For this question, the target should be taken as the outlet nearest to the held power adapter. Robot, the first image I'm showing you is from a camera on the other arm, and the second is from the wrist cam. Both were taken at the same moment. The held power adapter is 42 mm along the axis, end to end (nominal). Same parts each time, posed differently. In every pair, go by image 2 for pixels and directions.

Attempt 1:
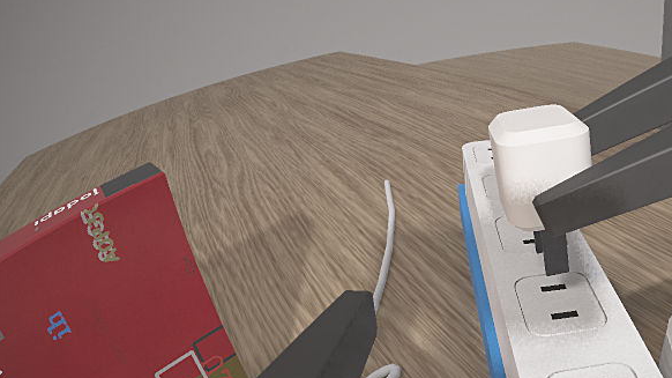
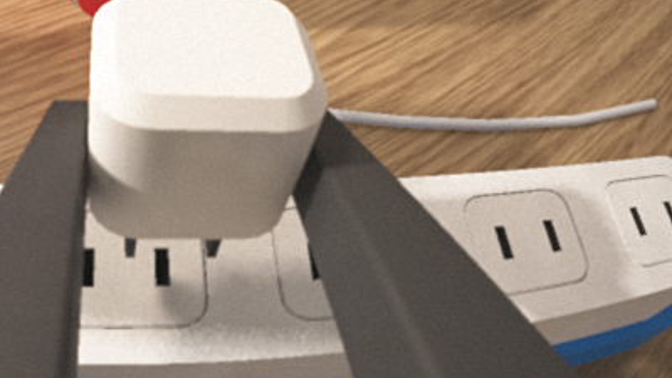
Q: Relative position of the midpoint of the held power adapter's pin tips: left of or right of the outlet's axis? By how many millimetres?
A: Right, 6.9 mm

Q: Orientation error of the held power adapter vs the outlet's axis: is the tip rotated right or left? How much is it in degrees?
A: Left, 2°

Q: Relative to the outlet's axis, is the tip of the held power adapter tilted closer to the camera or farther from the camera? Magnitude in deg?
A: Closer, 6°

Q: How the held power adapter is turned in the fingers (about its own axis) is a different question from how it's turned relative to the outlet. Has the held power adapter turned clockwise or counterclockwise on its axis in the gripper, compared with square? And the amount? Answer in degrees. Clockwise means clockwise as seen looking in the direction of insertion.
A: 0°

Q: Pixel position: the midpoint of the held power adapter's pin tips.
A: [169, 242]

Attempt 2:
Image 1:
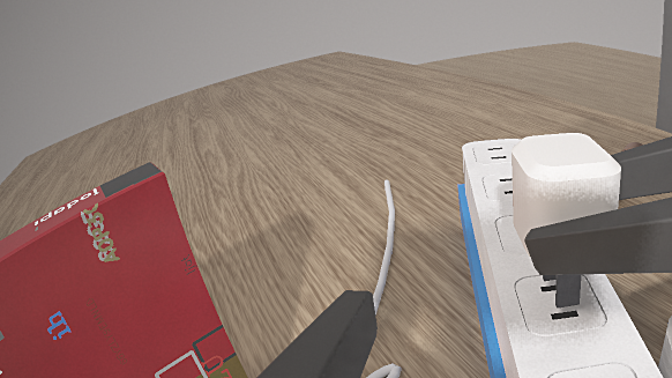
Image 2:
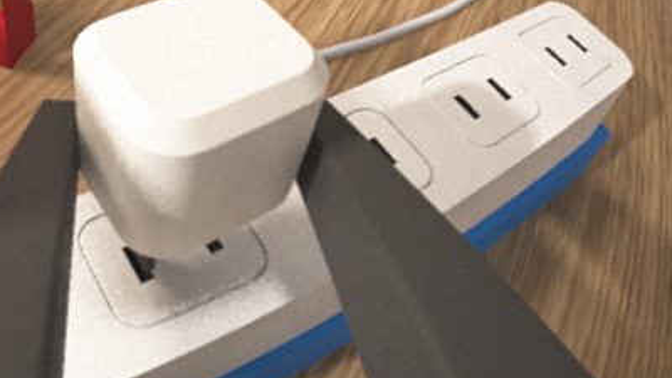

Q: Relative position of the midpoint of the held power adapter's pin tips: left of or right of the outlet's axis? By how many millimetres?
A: Right, 0.1 mm

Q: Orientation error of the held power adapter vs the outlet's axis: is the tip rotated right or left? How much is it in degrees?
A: 0°

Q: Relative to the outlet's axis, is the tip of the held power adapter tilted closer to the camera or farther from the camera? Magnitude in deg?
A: 0°

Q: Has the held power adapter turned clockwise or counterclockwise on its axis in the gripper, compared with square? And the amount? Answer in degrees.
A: Counterclockwise, 28°

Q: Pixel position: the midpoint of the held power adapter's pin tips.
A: [175, 240]

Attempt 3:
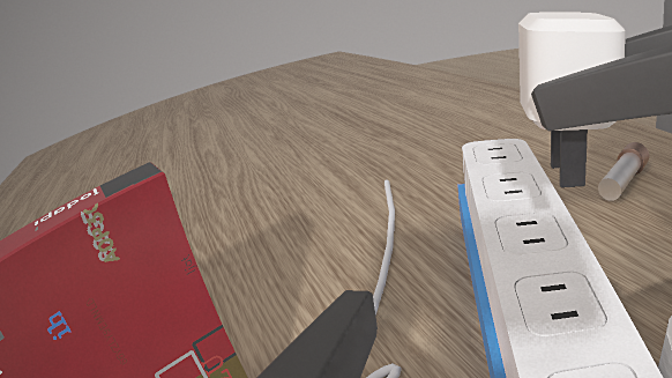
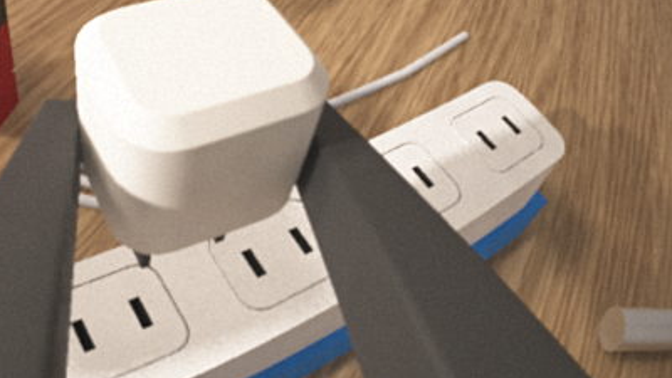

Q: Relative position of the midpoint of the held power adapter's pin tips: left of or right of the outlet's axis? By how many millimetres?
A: Right, 9.8 mm

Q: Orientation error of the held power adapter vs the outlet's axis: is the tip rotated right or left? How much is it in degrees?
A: 0°

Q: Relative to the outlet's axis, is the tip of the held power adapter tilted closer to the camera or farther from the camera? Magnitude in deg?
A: 0°

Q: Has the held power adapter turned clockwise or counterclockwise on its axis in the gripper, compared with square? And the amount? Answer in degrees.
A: Counterclockwise, 21°

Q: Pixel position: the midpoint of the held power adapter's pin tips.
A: [175, 240]
